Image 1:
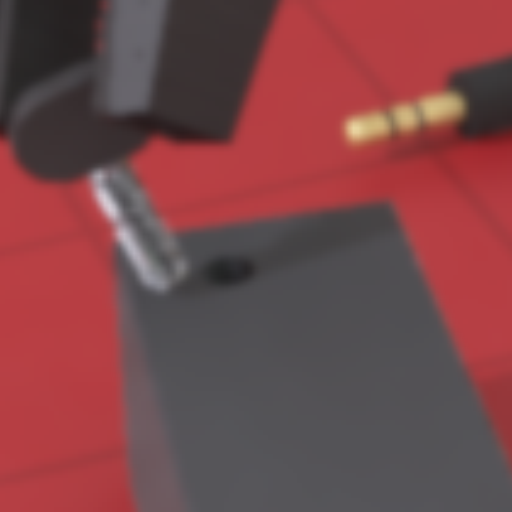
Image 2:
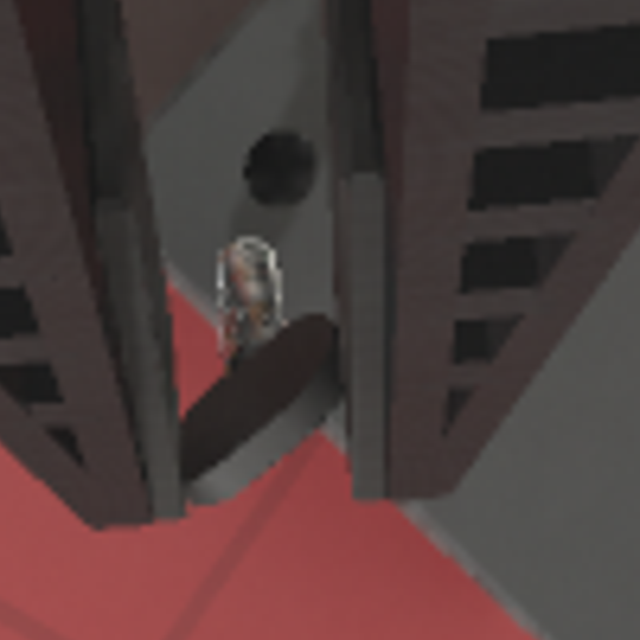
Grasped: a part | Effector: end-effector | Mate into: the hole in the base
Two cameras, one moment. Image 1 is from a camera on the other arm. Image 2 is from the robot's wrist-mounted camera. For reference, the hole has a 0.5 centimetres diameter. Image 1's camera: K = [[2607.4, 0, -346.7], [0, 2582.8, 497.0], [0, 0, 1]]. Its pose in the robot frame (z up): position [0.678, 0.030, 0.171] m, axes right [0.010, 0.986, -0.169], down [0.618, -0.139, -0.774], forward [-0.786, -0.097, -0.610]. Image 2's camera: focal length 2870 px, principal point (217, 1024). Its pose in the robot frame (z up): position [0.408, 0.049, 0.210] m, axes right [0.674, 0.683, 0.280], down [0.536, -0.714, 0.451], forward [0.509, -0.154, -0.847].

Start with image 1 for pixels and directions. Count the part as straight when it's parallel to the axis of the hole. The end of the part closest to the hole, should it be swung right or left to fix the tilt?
It should be swung left.
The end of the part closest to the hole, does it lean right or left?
It leans right.
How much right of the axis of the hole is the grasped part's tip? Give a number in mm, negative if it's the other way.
-5.6
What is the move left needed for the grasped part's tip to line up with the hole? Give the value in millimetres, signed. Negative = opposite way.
-5.6
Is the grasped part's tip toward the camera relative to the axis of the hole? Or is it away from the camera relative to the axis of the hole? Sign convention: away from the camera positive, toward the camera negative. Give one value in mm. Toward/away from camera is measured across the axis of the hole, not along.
-2.8
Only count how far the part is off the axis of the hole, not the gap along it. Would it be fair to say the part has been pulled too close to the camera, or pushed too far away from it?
pulled
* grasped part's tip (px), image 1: (166, 275)
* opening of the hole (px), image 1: (227, 271)
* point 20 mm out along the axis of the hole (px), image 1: (219, 85)
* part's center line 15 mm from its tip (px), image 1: (101, 153)
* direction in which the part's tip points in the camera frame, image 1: [0.49, 0.68, 0.54]
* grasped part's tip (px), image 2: (247, 266)
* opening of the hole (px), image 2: (281, 169)
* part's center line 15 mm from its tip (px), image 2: (256, 381)
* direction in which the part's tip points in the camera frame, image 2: [-0.03, -0.66, 0.75]
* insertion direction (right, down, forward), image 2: [-0.28, -0.45, 0.85]
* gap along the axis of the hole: 1.9 mm
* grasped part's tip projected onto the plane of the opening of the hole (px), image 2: (239, 259)
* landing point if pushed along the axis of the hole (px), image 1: (167, 291)
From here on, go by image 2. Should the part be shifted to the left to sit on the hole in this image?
No
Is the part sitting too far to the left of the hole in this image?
Yes
